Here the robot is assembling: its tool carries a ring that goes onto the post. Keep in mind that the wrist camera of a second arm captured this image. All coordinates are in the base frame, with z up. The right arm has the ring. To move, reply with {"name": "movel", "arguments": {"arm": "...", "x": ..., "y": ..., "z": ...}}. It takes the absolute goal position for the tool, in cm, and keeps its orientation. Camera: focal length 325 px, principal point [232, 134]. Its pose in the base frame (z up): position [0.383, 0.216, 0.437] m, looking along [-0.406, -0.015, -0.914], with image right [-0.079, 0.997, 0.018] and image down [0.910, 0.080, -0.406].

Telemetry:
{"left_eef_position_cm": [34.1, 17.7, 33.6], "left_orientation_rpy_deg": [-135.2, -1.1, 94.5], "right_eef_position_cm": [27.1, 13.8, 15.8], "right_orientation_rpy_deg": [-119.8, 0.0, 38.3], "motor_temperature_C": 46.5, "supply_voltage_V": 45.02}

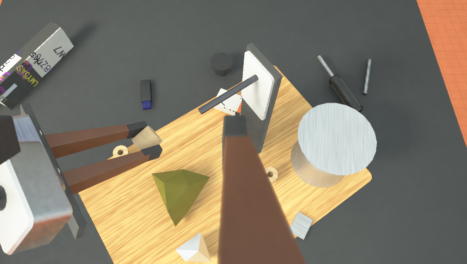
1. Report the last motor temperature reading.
46.5 C

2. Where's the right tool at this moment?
[27.1, 13.8, 15.8]
